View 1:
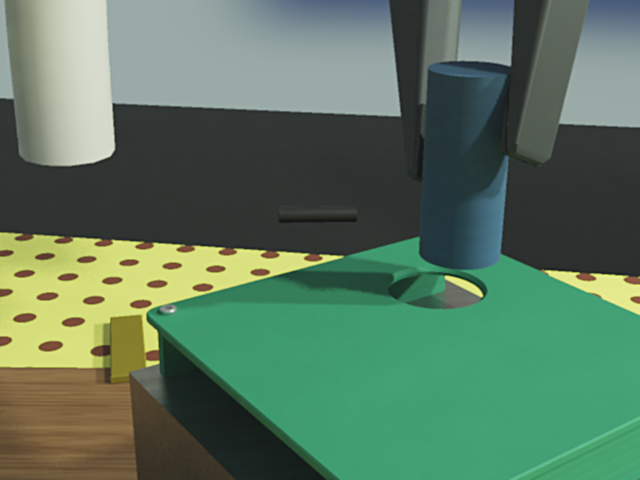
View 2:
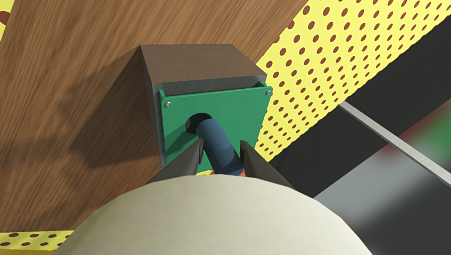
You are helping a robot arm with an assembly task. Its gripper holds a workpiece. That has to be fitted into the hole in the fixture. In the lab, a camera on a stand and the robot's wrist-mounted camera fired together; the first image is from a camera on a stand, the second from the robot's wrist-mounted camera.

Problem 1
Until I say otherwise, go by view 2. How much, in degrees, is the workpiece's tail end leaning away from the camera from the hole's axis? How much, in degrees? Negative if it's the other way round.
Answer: 0.0

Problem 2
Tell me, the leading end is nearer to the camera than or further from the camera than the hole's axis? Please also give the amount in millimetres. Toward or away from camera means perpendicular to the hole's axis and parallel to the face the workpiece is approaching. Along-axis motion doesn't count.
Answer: 1.3 mm nearer

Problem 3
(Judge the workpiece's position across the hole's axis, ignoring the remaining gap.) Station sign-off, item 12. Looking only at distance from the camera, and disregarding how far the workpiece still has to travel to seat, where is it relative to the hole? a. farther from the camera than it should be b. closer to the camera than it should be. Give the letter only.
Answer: b

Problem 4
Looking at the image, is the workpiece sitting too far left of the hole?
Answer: No

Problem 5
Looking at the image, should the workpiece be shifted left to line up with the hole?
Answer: Yes
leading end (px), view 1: (459, 254)
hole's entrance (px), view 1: (435, 286)
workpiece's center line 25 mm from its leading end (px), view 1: (465, 166)
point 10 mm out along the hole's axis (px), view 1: (437, 253)
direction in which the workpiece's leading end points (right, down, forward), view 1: [-0.01, 0.93, 0.36]
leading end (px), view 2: (207, 128)
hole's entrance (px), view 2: (198, 125)
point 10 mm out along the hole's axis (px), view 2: (202, 131)
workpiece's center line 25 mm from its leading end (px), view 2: (218, 147)
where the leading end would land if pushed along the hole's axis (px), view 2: (204, 121)
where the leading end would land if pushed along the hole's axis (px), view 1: (456, 289)

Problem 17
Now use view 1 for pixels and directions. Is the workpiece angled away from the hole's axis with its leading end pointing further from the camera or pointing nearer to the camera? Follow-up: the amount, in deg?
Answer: 0.0 degrees
